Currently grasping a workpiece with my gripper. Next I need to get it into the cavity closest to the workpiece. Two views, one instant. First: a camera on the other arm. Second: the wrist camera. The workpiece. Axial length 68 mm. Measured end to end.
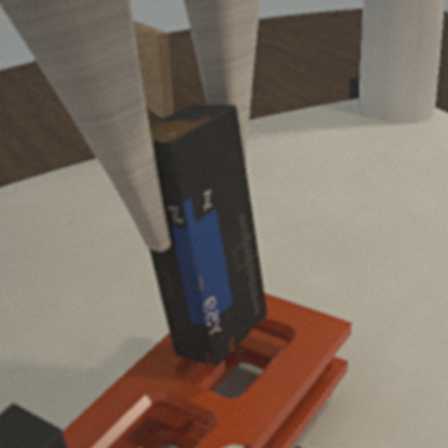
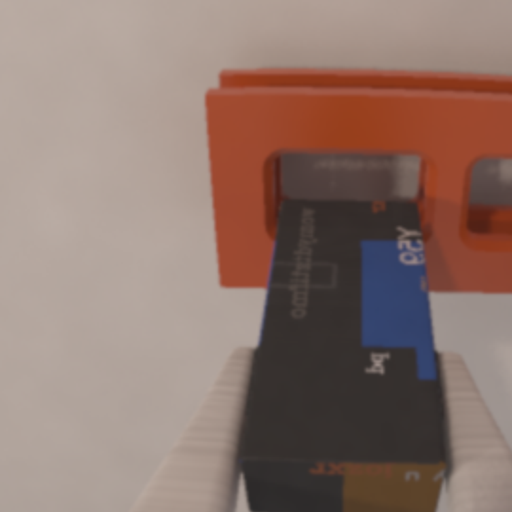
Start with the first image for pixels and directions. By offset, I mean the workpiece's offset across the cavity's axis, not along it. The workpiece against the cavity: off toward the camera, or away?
away
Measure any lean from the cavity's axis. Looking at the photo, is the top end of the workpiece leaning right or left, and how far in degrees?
Left, 6°
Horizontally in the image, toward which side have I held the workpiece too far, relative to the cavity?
The left.
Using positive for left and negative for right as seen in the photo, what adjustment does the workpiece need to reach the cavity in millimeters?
-4.1 mm
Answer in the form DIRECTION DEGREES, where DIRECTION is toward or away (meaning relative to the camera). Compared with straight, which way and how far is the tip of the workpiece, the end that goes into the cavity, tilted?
toward 4
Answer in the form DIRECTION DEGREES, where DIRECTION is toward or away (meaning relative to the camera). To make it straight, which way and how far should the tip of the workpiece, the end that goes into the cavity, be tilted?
away 4
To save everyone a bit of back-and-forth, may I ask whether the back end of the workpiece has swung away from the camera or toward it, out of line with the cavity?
Away
